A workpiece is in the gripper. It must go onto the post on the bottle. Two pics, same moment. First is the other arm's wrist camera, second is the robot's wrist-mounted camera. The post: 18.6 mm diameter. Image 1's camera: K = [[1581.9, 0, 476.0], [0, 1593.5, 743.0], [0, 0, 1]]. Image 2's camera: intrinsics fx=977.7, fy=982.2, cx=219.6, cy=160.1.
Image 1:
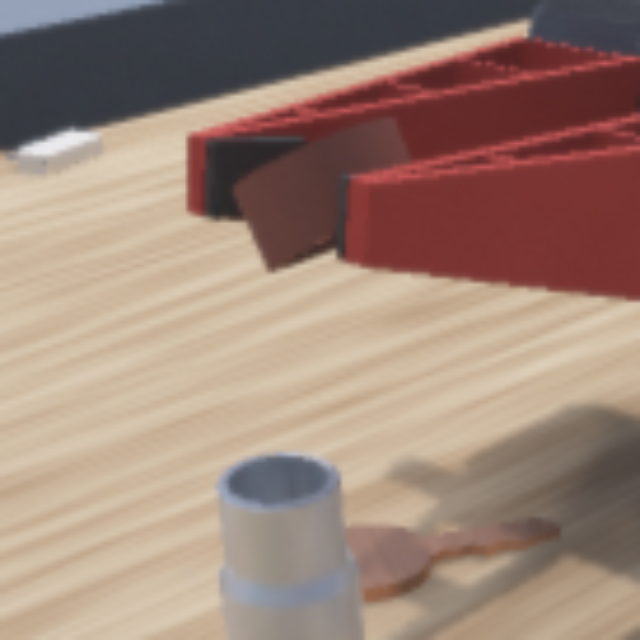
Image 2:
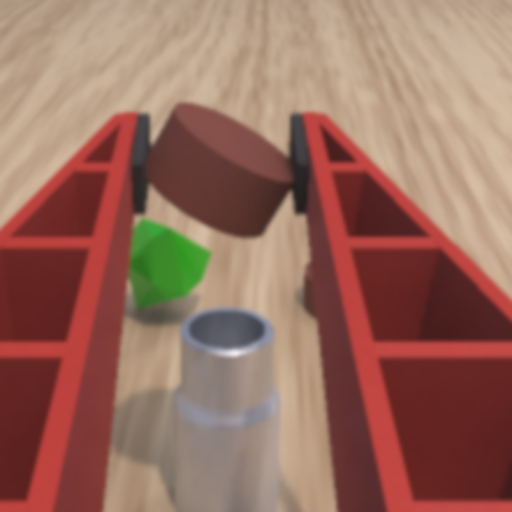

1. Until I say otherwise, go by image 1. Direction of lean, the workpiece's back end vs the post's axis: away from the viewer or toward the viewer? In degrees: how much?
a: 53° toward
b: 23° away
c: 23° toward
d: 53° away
b
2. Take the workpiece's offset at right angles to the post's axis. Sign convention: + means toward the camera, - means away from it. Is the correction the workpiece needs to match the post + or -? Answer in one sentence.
The correction is +.
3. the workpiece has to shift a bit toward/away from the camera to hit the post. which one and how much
toward, 5.5 mm
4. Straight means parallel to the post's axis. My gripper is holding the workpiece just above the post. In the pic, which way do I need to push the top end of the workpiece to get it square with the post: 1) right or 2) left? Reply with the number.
1
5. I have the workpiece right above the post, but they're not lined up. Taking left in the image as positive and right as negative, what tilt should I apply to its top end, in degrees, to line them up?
-18°
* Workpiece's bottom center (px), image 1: (347, 238)
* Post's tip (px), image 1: (278, 478)
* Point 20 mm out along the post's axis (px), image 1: (263, 349)
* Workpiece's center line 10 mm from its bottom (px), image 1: (318, 167)
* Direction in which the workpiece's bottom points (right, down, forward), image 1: [0.38, 0.89, 0.24]
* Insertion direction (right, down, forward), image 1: [0.03, 0.81, 0.59]
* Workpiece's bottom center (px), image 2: (203, 197)
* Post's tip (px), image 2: (227, 328)
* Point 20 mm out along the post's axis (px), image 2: (227, 234)
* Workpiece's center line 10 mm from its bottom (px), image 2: (232, 149)
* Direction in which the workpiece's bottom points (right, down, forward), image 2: [-0.49, 0.83, 0.29]
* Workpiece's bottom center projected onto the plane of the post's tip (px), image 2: (204, 365)
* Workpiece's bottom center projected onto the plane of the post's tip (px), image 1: (364, 455)
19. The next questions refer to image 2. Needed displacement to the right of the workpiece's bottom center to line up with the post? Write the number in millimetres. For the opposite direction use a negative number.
4.3
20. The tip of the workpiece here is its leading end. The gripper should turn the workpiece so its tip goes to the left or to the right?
So the tip goes to the right.
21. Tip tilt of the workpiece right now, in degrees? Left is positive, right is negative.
+29°
